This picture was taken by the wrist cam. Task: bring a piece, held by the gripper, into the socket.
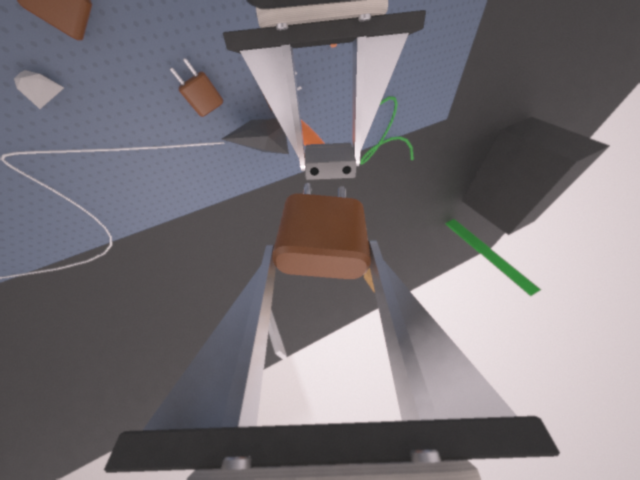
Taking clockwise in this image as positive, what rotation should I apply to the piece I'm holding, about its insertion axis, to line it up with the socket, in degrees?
-6.5°

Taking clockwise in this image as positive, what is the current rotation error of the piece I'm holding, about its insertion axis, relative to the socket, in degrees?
+6.5°

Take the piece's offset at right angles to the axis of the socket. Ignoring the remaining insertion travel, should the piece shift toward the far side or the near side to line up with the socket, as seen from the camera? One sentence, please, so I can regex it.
It should shift toward the near side.

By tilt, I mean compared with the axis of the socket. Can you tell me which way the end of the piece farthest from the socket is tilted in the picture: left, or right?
Left

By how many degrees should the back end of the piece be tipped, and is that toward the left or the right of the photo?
4.2°, toward the right.

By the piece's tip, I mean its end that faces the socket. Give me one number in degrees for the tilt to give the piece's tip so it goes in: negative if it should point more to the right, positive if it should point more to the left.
+4.2°

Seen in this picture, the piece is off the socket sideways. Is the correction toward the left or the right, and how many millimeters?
Toward the right, 4.1 mm

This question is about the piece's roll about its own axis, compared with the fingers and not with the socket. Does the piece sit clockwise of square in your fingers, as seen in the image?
Yes

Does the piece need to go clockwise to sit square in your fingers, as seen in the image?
No
